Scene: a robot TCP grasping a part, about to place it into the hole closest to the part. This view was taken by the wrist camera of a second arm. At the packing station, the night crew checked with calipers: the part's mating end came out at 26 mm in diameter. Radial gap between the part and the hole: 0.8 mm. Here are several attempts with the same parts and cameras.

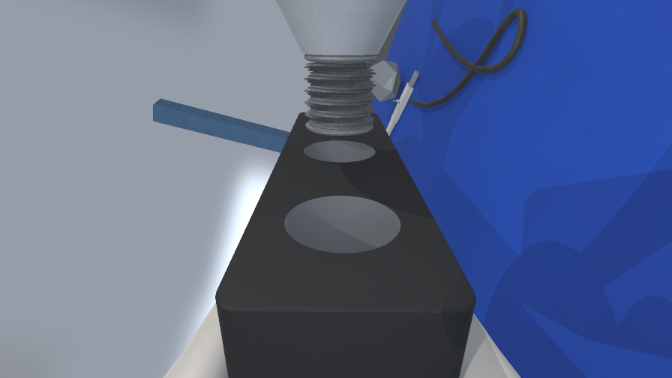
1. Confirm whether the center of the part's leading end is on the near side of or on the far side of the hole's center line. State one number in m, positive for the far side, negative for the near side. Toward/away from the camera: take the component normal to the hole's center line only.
-0.0005
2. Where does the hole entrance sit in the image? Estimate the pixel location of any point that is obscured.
[339, 150]
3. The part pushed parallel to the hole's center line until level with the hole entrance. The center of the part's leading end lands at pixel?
[339, 150]
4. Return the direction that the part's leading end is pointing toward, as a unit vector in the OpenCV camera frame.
[0.00, 0.92, 0.40]

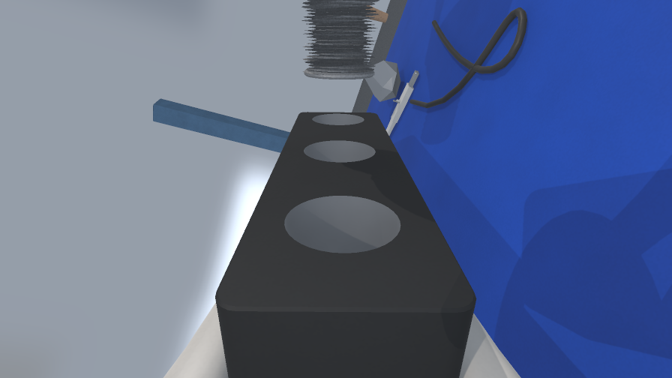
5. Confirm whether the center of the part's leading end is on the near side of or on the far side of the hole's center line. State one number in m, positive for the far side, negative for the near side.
0.0005
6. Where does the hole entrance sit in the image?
[339, 150]
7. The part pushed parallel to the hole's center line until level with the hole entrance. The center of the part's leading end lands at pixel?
[338, 149]
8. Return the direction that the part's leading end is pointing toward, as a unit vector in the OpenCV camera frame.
[-0.01, 0.92, 0.40]

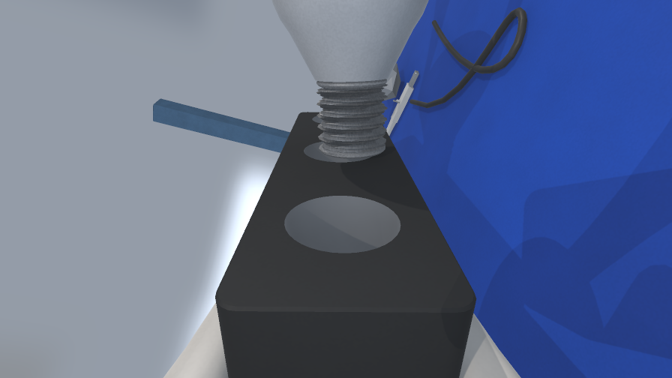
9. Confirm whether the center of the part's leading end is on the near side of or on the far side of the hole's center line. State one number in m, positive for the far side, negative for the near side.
-0.0011
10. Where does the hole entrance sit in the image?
[339, 150]
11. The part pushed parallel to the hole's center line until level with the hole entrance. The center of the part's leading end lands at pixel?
[352, 151]
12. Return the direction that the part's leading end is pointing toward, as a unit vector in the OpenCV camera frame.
[0.03, 0.93, 0.37]

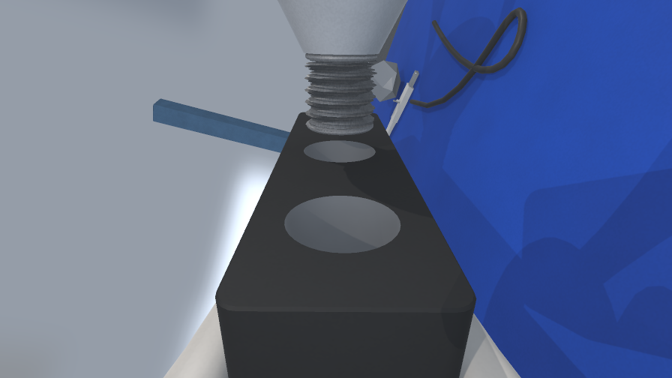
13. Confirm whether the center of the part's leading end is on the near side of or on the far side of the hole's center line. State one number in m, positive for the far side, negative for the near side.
0.0000
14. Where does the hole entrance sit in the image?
[339, 150]
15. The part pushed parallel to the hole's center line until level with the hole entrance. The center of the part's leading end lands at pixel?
[339, 150]
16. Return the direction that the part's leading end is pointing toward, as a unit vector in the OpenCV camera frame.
[-0.01, 0.92, 0.40]
